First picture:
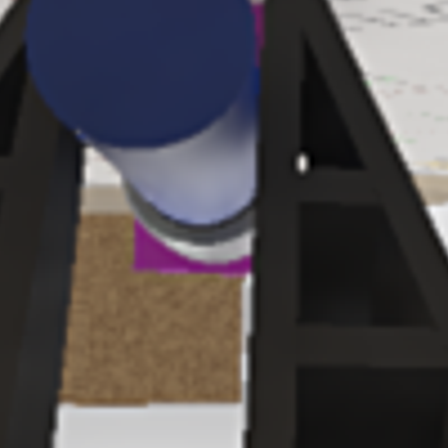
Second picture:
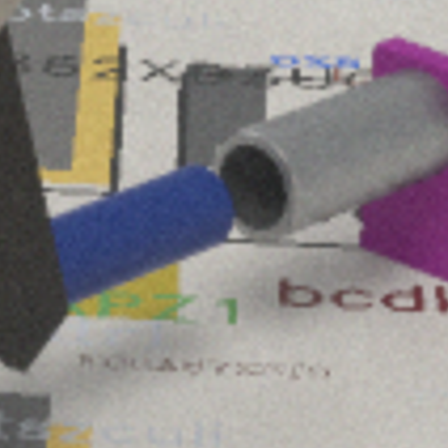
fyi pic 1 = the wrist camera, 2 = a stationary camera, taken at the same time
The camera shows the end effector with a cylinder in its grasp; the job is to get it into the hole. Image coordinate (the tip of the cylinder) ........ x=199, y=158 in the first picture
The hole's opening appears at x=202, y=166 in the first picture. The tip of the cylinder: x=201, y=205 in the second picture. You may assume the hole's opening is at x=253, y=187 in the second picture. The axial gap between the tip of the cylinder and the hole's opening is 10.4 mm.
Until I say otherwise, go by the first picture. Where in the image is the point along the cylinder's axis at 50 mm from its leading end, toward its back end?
x=164, y=85
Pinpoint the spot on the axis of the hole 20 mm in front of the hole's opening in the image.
x=192, y=146
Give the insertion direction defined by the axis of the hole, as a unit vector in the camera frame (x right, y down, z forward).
[-0.01, 0.18, 0.98]
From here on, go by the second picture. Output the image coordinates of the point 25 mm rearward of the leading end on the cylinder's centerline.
x=75, y=255
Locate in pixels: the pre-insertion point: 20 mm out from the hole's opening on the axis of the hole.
x=155, y=225
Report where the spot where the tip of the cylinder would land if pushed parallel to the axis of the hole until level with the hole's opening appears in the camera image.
x=252, y=186
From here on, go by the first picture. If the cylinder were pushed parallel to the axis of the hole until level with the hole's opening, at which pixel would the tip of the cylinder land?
x=204, y=168
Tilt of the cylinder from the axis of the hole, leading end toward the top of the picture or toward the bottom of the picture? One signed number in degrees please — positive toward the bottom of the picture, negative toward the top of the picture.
0
